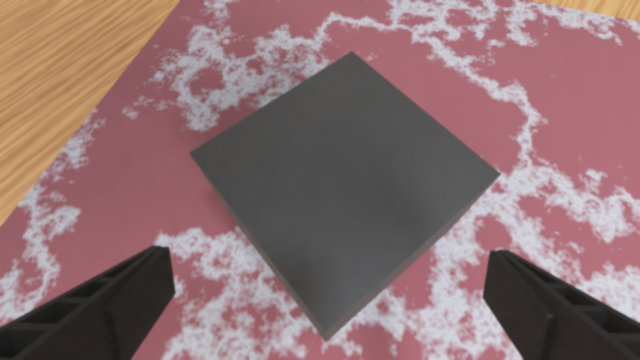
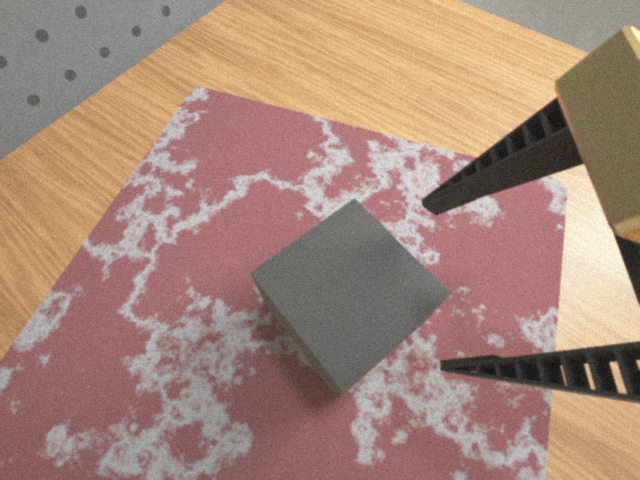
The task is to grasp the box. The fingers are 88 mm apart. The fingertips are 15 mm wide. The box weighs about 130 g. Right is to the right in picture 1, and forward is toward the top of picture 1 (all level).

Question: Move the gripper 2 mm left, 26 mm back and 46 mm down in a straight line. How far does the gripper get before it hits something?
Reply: All the way
